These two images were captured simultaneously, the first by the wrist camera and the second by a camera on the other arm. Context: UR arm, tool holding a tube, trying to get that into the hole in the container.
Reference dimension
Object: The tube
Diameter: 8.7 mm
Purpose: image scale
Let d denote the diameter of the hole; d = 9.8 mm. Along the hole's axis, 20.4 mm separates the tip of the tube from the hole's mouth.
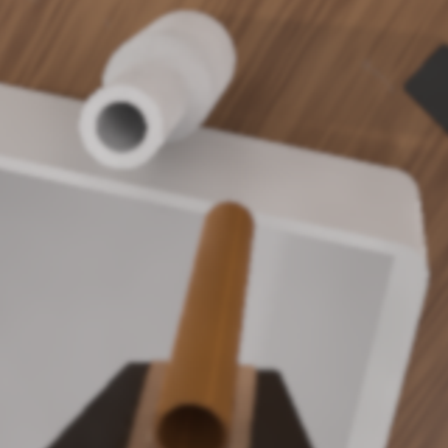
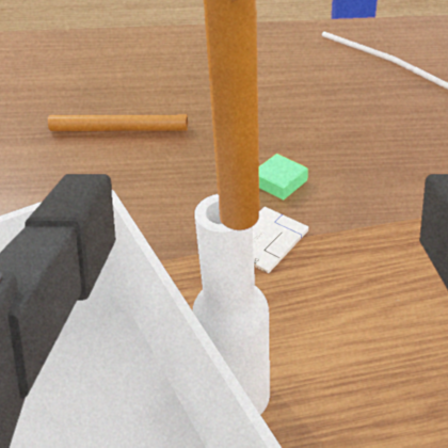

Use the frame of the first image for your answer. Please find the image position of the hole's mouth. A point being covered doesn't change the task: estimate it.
(121, 127)
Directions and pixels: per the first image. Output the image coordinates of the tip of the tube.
(229, 225)
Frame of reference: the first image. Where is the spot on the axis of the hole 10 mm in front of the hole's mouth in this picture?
(110, 138)
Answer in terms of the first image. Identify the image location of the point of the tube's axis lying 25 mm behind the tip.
(219, 277)
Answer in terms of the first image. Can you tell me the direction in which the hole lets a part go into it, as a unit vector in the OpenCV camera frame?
[0.08, -0.25, 0.97]
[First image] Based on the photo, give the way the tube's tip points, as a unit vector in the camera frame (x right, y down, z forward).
[0.03, -0.28, 0.96]
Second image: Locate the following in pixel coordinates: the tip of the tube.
(239, 216)
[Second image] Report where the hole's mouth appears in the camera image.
(223, 212)
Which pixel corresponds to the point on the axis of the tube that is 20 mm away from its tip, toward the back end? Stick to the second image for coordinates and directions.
(236, 143)
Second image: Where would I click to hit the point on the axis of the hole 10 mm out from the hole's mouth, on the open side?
(221, 182)
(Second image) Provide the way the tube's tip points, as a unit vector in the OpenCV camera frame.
[0.02, 0.74, 0.67]
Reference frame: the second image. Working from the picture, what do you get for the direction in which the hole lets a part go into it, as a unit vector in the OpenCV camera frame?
[0.02, 0.78, 0.62]
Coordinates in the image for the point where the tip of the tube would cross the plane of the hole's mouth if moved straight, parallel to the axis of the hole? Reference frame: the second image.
(242, 280)
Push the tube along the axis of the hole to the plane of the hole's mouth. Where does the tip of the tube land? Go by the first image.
(241, 195)
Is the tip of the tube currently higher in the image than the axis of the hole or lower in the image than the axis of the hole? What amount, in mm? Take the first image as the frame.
lower, 12.2 mm
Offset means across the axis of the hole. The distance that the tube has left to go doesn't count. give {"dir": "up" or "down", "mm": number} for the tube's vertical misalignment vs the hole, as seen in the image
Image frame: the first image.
{"dir": "down", "mm": 12.2}
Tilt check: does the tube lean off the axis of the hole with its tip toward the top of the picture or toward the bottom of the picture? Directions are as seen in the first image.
up
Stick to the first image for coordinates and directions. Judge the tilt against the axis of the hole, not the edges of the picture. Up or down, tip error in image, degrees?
Up 2°
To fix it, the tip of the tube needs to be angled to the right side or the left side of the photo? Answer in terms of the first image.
It needs to be angled to the right side.
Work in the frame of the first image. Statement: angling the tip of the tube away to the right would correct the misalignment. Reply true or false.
true
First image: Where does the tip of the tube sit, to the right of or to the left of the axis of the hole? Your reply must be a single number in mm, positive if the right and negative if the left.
+21.7
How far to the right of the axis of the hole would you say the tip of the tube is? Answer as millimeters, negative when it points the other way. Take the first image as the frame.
+21.7
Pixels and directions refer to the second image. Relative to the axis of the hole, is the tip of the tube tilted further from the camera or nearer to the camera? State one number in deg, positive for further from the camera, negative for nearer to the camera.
+4
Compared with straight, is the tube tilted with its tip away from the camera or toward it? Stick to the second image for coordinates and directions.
It's tilted with its tip away from the camera.
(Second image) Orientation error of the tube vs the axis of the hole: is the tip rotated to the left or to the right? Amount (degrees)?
0°
